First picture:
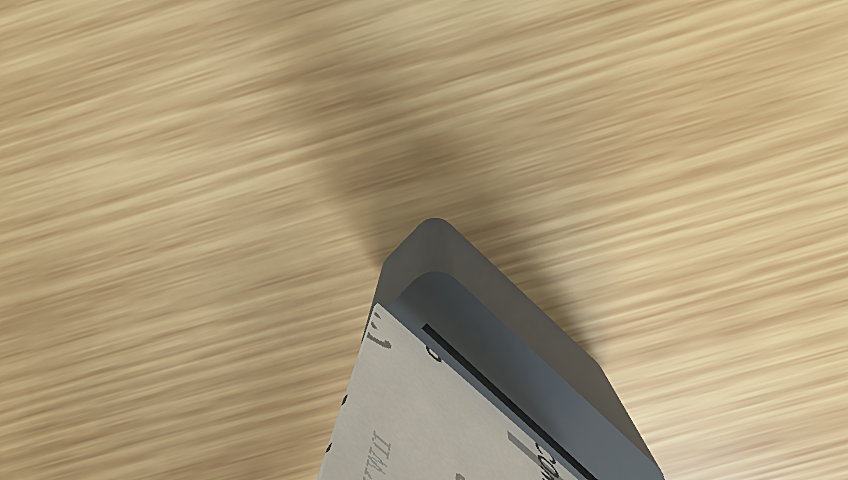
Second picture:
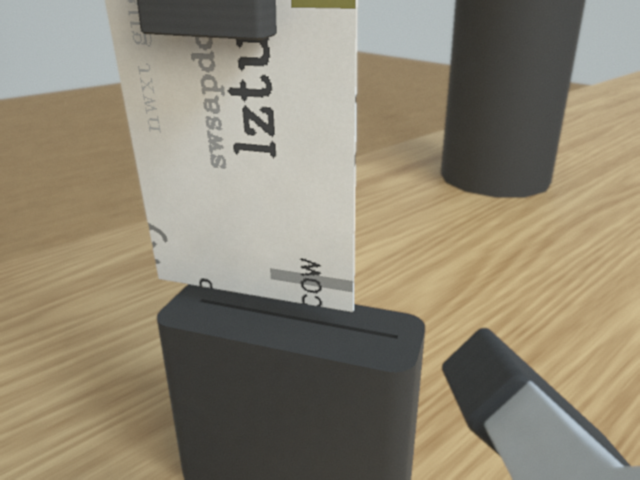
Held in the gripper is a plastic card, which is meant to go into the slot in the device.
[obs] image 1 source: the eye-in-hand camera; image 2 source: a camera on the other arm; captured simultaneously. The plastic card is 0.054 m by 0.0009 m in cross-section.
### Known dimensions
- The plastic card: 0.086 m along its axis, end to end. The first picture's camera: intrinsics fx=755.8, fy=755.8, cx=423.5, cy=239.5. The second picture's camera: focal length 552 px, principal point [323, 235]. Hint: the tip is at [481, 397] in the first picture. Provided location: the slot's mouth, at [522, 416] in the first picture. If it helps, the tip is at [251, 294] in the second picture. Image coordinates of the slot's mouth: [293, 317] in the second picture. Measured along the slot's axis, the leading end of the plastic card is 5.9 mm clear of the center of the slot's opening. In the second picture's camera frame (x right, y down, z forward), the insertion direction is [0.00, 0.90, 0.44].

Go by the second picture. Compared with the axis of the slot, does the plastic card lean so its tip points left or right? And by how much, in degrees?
1° right
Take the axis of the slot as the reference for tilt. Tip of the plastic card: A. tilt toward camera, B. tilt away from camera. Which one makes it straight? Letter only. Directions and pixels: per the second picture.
A
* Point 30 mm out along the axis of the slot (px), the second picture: [289, 211]
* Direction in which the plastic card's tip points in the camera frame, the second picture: [0.02, 0.87, 0.49]
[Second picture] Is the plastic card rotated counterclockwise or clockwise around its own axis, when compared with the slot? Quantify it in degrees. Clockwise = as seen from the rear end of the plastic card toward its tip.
1° counterclockwise
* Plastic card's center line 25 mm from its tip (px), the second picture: [243, 206]
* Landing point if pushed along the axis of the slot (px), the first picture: [479, 384]
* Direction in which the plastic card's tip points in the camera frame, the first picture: [0.05, -0.24, 0.97]
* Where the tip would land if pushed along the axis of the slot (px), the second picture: [253, 313]
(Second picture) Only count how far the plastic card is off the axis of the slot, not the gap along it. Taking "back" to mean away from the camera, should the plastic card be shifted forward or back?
forward
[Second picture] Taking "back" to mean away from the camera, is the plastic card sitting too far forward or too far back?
too far back
